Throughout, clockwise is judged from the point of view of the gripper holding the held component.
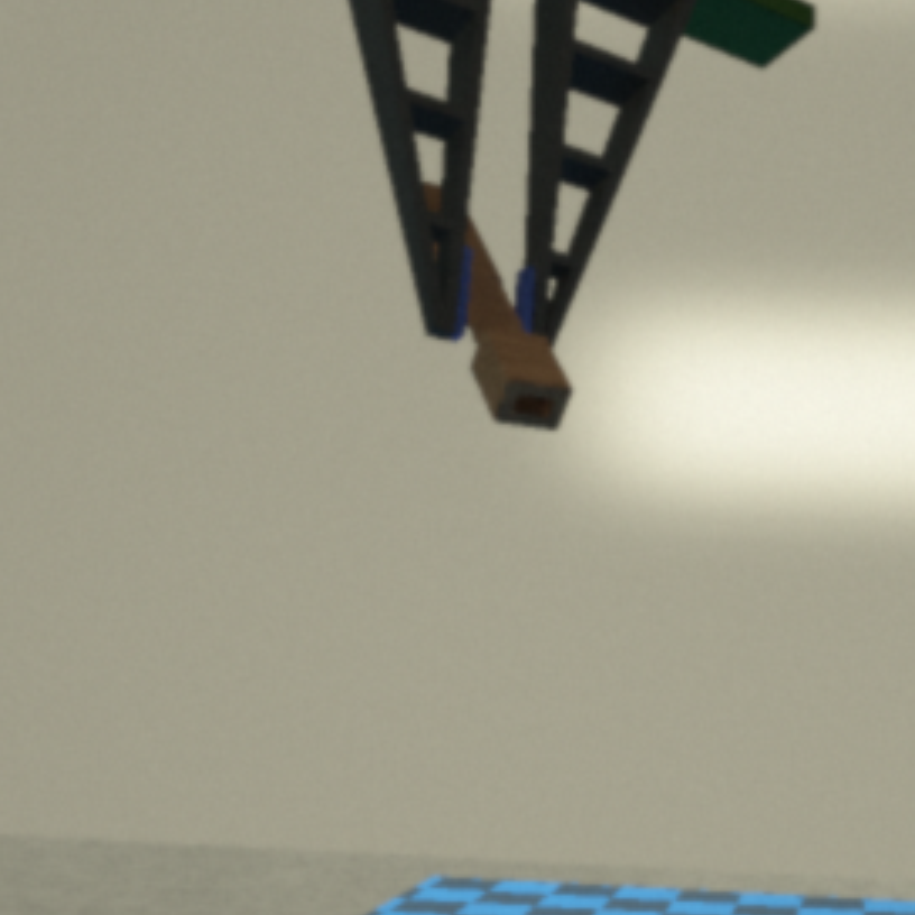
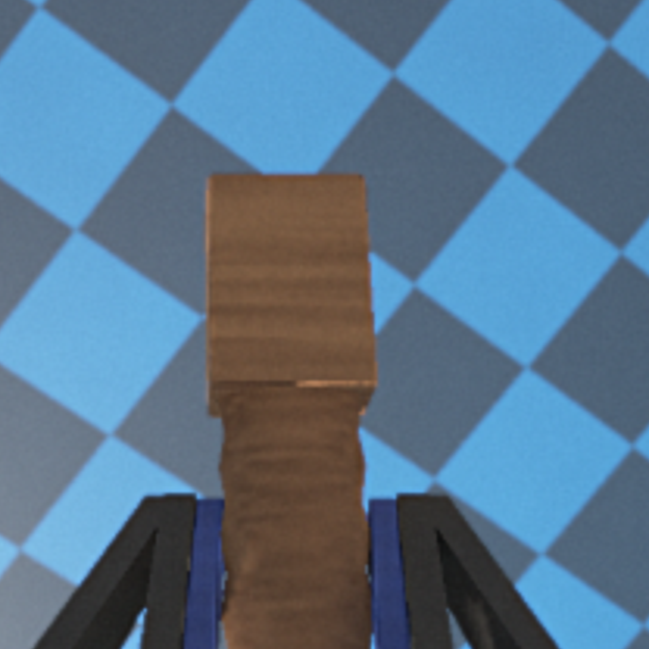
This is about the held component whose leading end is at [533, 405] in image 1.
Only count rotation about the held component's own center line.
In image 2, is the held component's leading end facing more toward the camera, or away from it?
away
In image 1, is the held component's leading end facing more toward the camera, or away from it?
toward
